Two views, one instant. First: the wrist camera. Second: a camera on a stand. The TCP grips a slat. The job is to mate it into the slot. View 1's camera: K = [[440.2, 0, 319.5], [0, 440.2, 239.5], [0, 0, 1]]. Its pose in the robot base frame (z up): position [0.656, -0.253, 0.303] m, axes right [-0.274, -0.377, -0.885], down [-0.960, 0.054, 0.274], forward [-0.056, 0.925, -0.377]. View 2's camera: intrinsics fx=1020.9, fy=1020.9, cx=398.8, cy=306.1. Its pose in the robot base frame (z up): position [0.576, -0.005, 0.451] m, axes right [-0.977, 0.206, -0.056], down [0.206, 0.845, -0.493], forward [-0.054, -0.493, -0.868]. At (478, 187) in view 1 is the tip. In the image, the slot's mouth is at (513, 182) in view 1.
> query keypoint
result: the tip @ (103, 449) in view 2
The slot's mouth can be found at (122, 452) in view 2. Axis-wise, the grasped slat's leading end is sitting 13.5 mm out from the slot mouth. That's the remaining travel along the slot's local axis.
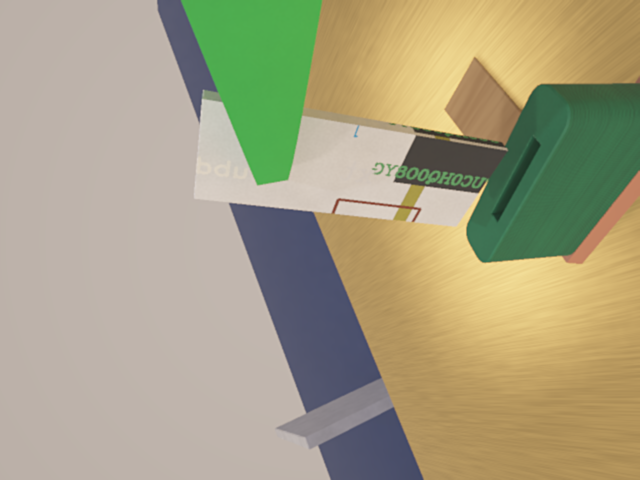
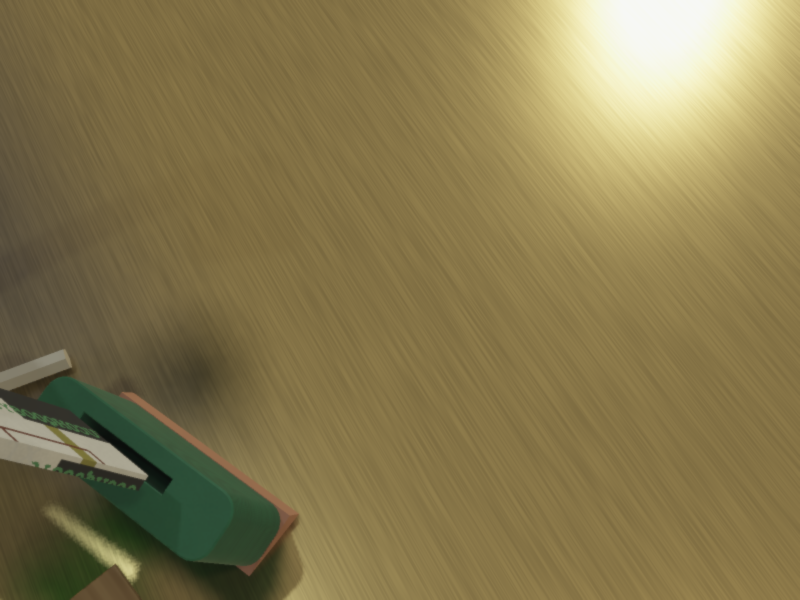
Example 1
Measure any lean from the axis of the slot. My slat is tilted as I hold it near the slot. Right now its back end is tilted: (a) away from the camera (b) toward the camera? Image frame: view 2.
a

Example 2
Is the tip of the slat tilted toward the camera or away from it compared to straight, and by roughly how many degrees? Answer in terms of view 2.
Toward the camera, 10°

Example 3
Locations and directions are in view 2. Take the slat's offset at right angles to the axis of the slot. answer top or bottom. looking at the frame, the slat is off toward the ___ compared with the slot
bottom

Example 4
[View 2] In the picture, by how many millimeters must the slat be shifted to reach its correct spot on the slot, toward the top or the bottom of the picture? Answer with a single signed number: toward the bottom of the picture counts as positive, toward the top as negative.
-0.6 mm

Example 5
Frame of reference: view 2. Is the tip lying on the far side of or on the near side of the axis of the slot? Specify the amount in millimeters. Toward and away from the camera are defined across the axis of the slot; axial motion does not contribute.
1.5 mm to the near side

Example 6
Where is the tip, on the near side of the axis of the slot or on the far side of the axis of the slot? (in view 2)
near side
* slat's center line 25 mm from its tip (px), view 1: (416, 178)
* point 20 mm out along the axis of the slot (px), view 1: (463, 184)
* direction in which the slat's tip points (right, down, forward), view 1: [0.96, 0.08, 0.28]
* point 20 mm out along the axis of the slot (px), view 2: (87, 442)
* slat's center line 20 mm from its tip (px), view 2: (54, 435)
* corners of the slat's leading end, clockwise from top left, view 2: (69, 410), (148, 475), (138, 490), (60, 424)
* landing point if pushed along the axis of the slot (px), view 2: (125, 455)
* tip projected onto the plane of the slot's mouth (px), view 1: (511, 185)

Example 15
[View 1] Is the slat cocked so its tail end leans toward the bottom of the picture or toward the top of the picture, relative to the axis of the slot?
up

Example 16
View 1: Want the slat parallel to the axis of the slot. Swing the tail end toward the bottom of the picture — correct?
yes

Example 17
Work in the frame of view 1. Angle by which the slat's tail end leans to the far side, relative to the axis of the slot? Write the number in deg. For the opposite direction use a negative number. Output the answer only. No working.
-4

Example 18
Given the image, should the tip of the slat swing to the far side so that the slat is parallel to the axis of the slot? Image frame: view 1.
no
